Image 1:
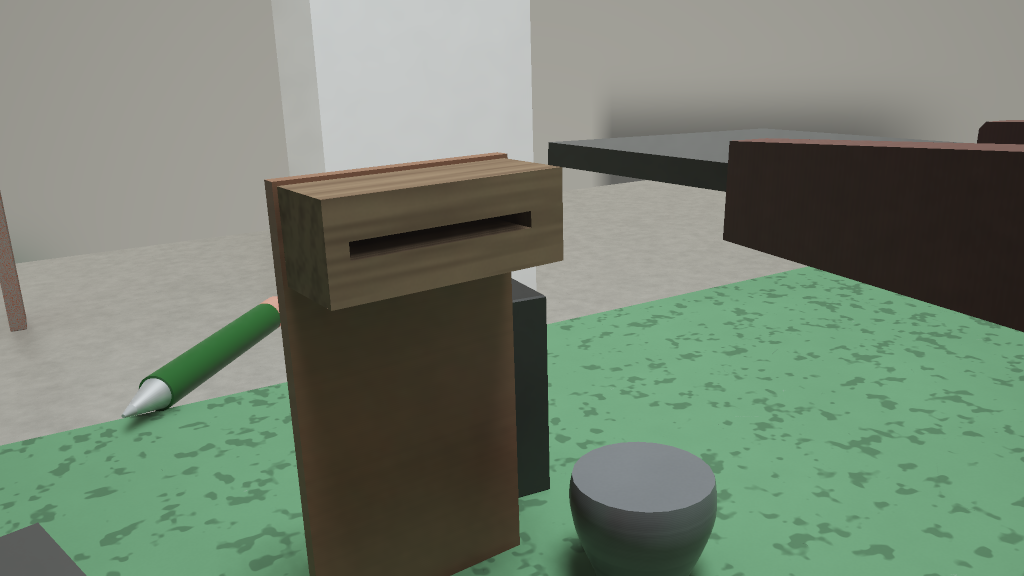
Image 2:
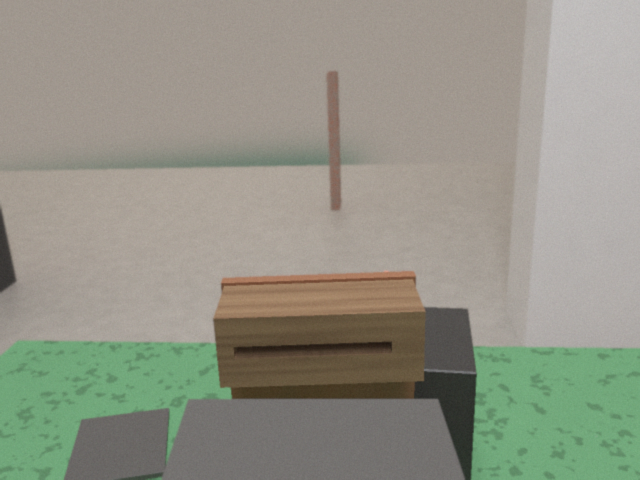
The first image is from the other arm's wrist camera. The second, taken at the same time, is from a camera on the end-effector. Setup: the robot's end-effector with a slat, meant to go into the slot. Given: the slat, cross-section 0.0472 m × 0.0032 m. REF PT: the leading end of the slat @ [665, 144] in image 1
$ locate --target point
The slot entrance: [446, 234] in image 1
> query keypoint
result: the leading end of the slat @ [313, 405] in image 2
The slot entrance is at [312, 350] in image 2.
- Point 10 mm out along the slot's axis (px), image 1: [470, 241]
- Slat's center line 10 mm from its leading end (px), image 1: [714, 149]
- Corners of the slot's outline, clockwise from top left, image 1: [348, 241], [531, 210], [531, 227], [350, 261]
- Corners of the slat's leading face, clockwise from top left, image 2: [188, 398], [437, 398], [436, 412], [189, 412]
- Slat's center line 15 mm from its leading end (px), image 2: [313, 457]
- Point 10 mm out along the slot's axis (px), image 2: [312, 367]
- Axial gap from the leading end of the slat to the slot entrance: 66.6 mm
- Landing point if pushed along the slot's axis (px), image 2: [313, 273]
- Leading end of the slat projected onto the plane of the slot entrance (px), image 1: [444, 122]

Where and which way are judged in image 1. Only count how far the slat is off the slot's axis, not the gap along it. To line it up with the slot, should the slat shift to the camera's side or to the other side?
the other side

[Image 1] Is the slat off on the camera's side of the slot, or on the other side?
the camera's side

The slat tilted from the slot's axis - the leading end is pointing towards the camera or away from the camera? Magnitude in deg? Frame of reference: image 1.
0°

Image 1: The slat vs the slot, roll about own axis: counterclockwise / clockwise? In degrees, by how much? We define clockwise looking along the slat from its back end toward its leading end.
Clockwise, 2°

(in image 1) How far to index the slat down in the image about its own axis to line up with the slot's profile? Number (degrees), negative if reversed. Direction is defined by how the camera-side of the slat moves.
2
